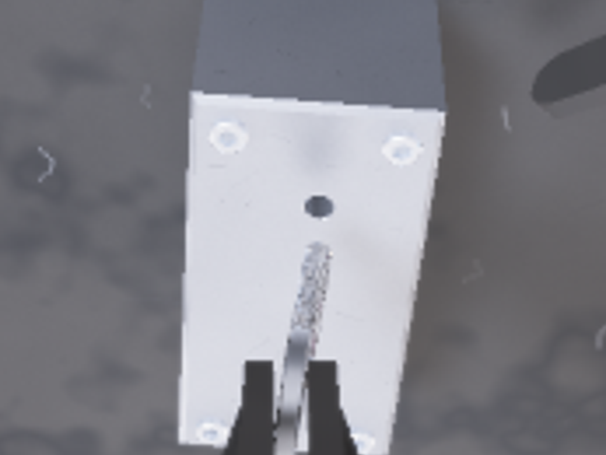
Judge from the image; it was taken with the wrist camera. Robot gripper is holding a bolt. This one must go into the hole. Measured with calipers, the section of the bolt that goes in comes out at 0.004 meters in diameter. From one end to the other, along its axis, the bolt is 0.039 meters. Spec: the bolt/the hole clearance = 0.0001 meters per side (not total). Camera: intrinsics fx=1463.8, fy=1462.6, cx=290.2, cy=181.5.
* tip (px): (318, 252)
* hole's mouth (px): (319, 207)
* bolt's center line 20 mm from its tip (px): (302, 344)
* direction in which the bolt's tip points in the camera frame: [0.12, -0.55, 0.83]
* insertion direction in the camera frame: [0.03, -0.63, 0.78]
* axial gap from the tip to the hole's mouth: 9.9 mm
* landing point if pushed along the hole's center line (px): (319, 207)

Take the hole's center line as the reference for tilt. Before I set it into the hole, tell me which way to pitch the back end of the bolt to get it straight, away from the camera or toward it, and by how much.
Away from the camera by 5°

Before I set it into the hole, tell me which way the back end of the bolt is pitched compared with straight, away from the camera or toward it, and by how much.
Toward the camera by 5°

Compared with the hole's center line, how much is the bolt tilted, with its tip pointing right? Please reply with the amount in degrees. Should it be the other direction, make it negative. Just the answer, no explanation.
+5

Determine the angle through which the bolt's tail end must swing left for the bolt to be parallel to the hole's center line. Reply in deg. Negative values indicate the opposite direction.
-5

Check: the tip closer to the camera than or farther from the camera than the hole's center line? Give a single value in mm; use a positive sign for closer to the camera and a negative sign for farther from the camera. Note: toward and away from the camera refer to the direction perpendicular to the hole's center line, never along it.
+0.1

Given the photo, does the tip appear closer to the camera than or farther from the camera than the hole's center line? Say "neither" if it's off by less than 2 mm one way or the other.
neither
